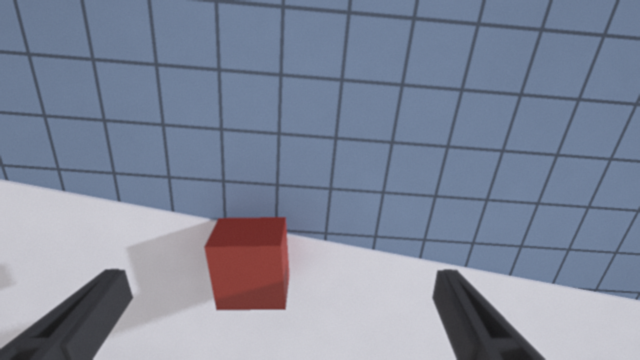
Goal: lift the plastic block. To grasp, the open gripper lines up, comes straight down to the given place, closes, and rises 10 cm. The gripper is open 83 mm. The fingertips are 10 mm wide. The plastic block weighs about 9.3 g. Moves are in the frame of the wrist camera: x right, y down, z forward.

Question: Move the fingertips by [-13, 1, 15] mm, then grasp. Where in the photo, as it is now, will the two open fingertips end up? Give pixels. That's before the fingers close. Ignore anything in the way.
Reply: [115, 271] and [378, 272]

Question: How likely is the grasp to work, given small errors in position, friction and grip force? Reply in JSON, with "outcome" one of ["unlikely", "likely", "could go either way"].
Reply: {"outcome": "could go either way"}

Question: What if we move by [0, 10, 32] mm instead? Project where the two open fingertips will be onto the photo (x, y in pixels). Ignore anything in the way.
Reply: [177, 283] and [405, 284]
